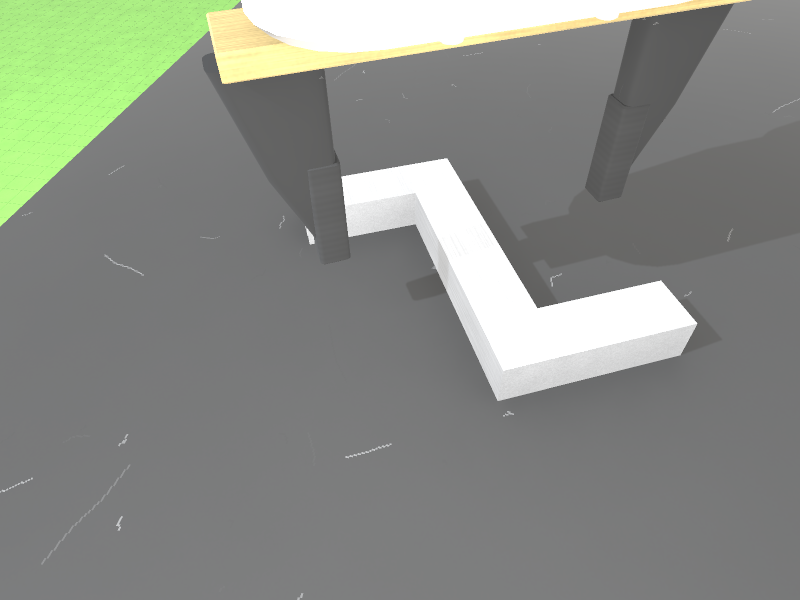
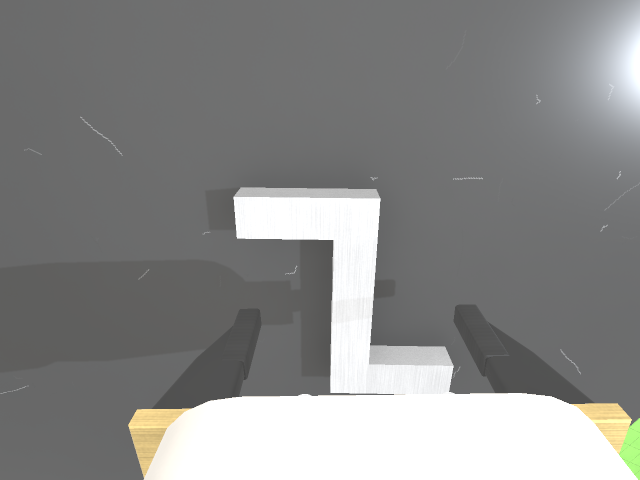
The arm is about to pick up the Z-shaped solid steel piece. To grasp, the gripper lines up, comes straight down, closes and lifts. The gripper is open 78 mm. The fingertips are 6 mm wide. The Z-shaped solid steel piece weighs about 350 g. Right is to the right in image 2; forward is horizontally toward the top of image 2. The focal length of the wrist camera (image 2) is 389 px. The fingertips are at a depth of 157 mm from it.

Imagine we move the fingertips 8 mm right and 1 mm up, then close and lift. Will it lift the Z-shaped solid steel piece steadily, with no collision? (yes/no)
no

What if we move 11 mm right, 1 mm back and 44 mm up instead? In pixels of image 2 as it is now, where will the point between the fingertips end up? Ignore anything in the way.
[403, 401]

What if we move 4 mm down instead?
[356, 309]

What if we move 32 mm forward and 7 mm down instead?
[358, 235]
